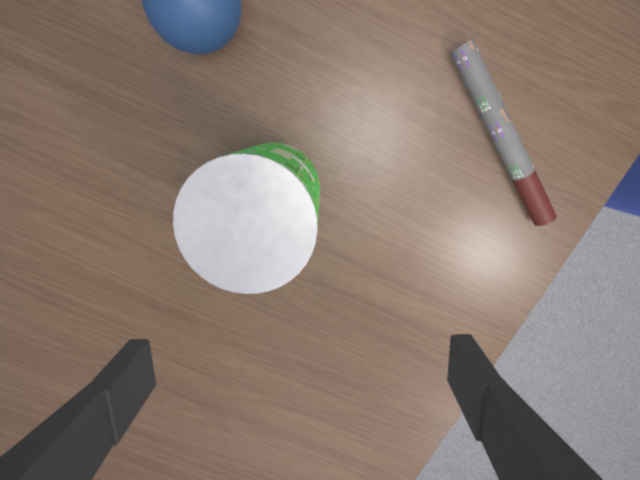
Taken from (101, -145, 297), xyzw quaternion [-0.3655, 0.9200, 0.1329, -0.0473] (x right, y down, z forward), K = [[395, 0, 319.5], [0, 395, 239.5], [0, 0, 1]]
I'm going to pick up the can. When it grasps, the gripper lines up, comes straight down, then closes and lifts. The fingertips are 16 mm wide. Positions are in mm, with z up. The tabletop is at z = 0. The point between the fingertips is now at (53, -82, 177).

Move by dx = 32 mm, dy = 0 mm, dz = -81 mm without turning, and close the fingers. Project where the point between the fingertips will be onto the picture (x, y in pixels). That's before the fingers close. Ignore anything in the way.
(264, 236)

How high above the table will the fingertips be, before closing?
96 mm

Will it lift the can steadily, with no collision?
Yes.
